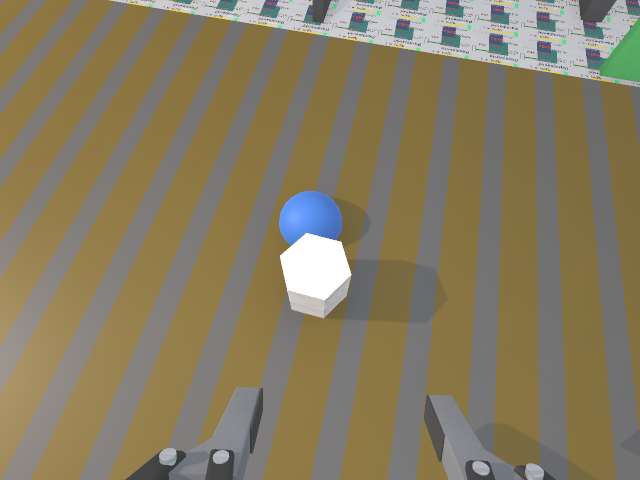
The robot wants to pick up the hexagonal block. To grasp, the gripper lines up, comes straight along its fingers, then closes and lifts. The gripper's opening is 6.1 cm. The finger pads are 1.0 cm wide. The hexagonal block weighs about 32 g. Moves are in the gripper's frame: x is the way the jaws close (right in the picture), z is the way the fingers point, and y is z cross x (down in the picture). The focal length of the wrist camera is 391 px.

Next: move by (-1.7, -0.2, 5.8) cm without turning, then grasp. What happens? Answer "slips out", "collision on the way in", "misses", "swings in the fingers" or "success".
misses

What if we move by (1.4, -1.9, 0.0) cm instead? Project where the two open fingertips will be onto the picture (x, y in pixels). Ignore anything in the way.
(301, 356) and (468, 362)

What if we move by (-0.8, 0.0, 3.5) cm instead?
(257, 350) and (389, 356)

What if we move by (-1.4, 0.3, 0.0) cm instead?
(225, 404) and (386, 411)

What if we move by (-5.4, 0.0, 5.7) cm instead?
(177, 324) and (294, 329)

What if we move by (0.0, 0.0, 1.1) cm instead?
(267, 382) and (418, 388)

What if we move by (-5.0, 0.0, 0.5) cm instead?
(136, 386) and (292, 392)
